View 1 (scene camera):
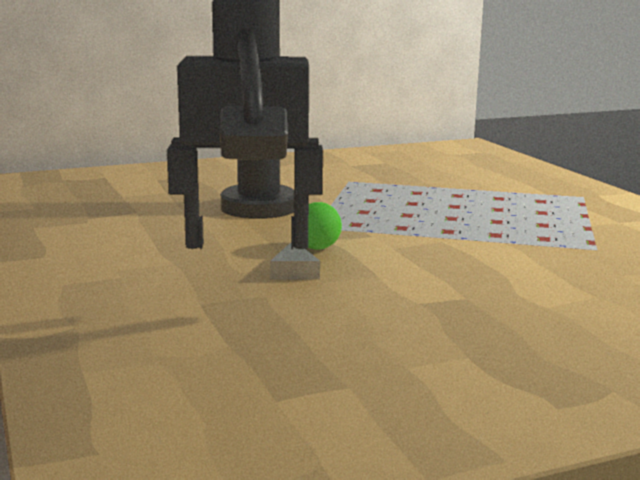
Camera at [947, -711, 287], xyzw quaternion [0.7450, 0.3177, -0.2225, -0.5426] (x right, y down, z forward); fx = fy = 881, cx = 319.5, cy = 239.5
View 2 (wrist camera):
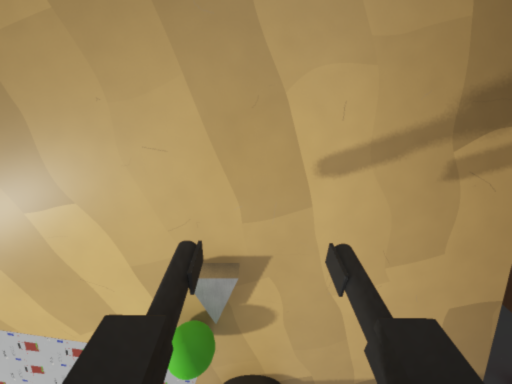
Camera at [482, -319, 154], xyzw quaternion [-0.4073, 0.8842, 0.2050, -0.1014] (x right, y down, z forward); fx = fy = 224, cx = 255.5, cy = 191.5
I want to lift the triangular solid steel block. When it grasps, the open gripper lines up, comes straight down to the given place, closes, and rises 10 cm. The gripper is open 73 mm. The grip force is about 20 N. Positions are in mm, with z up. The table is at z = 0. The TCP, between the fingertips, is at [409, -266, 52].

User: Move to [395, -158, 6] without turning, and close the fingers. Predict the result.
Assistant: A finger hits the triangular solid steel block on the way in.
